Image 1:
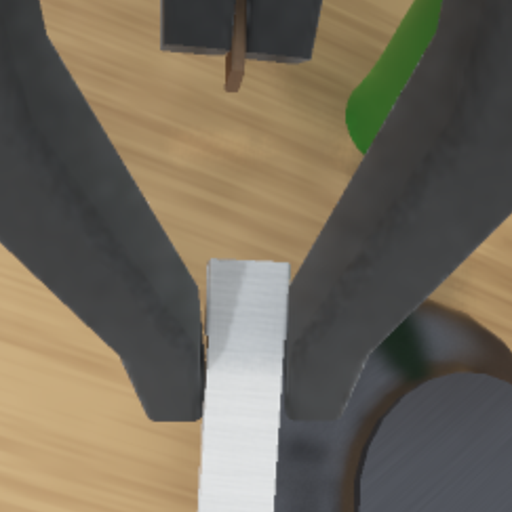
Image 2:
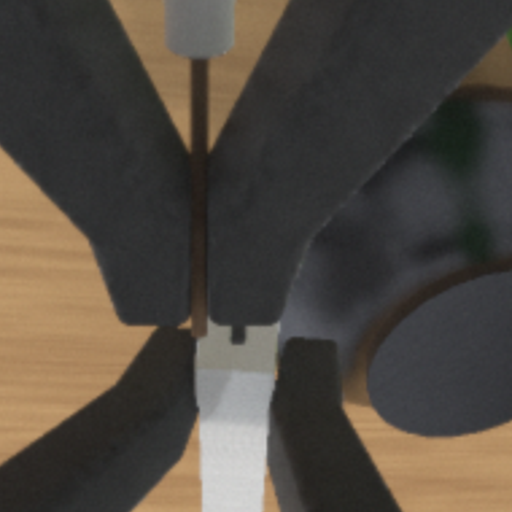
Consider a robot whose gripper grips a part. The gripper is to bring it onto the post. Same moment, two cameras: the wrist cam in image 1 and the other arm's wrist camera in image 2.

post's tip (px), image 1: (234, 81)
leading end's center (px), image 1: (247, 261)
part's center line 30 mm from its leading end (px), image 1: (236, 452)
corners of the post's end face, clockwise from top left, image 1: (231, 69), (245, 71), (237, 93), (224, 91)
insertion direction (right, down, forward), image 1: [0.02, -0.98, 0.20]
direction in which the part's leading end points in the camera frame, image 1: [0.05, -0.99, -0.09]
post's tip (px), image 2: (199, 321)
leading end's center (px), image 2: (238, 325)
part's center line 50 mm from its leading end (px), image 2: (235, 471)
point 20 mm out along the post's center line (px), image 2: (199, 432)
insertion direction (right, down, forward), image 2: [0.00, -0.80, -0.60]
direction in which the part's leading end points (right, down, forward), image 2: [-0.02, -0.59, -0.81]
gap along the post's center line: 19 mm
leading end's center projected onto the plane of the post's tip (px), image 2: (241, 222)
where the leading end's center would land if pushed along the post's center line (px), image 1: (249, 150)
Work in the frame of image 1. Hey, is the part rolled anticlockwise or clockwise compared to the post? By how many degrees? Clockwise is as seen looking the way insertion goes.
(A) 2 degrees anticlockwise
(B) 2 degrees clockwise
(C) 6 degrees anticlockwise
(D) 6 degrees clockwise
C
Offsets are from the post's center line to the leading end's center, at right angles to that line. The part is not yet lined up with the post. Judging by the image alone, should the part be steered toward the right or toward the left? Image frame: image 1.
Toward the left
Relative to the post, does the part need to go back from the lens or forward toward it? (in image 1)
Forward toward the lens, 23 mm.
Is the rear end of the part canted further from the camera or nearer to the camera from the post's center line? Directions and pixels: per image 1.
further
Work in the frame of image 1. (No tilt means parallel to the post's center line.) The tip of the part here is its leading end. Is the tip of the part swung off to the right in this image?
Yes.
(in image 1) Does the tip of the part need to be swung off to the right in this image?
No.
